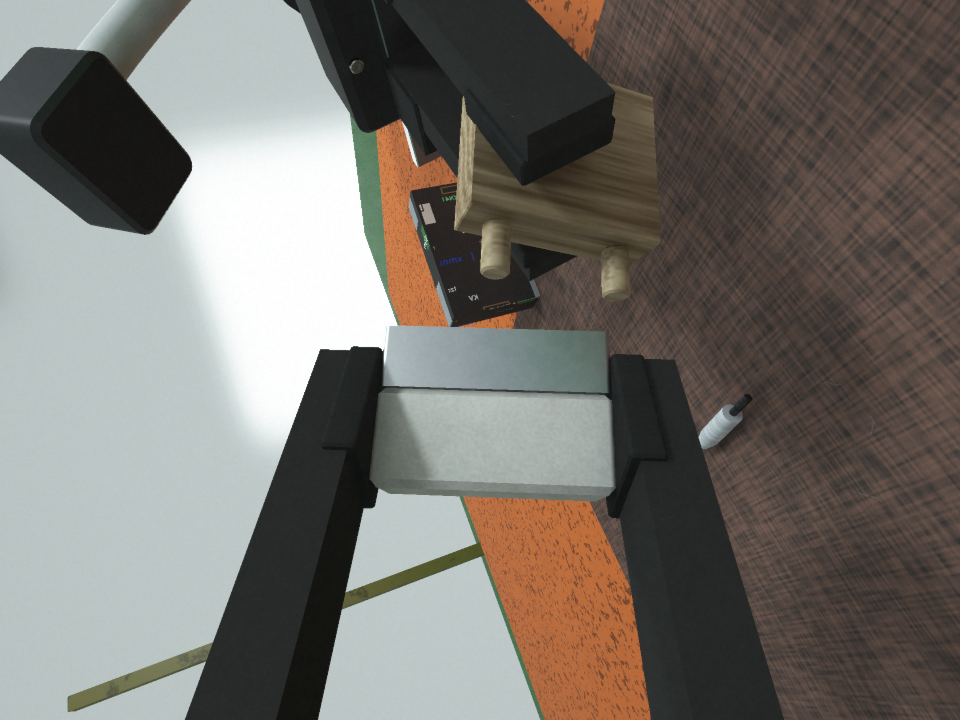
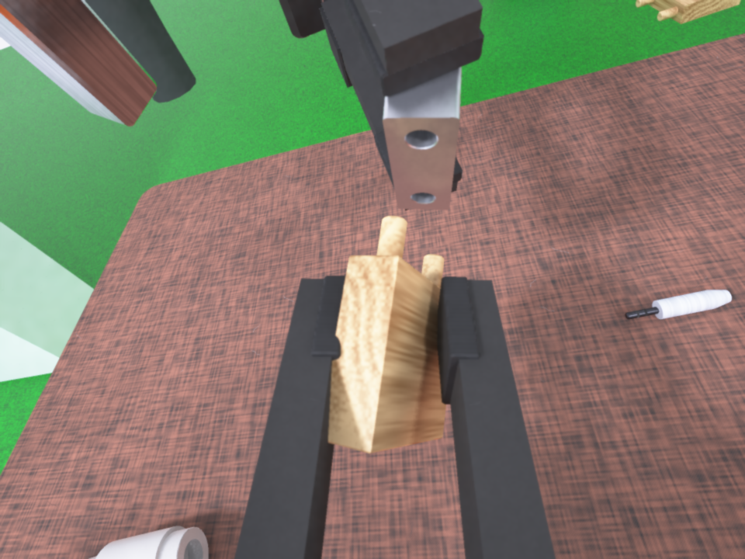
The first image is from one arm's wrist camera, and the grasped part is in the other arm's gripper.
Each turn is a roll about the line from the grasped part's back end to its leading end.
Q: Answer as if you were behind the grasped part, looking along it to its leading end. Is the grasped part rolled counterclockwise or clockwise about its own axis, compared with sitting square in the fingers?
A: counterclockwise
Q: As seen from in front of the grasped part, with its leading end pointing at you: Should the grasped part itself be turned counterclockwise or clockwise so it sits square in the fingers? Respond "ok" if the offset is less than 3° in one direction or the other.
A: counterclockwise
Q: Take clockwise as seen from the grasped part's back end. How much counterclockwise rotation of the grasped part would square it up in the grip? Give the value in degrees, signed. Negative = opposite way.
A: -25
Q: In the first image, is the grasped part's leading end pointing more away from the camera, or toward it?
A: toward
